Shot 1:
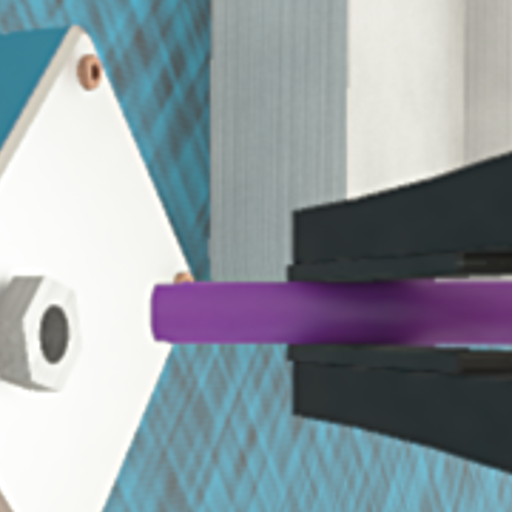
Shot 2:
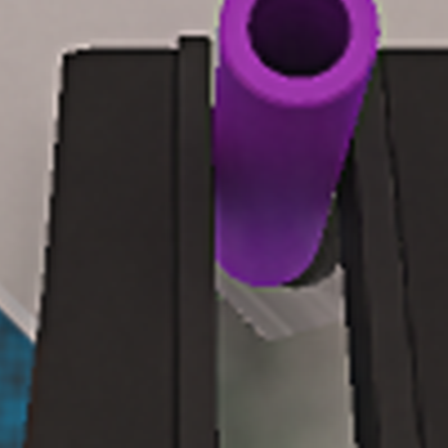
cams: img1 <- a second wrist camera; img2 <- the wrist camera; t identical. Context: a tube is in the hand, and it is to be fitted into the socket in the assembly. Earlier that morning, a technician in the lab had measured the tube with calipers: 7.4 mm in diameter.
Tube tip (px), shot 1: (157, 312)
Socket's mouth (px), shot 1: (54, 334)
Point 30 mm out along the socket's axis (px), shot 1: (277, 338)
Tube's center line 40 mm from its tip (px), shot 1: (501, 312)
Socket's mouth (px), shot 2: (294, 232)
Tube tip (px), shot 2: (263, 230)
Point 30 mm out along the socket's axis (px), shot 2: (323, 220)
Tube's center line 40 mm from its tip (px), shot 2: (290, 78)
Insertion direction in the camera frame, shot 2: [-0.01, 0.17, 0.98]
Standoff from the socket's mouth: 14.6 mm
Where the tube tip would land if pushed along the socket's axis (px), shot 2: (254, 235)
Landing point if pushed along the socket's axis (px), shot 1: (53, 311)
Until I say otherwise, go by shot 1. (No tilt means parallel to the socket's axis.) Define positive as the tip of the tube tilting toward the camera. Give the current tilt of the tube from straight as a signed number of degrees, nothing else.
9
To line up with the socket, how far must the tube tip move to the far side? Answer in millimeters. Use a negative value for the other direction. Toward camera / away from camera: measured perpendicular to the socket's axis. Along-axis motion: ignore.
0.2
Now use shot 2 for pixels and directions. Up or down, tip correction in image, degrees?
Up 9°
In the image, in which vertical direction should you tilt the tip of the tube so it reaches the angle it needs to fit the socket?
Up
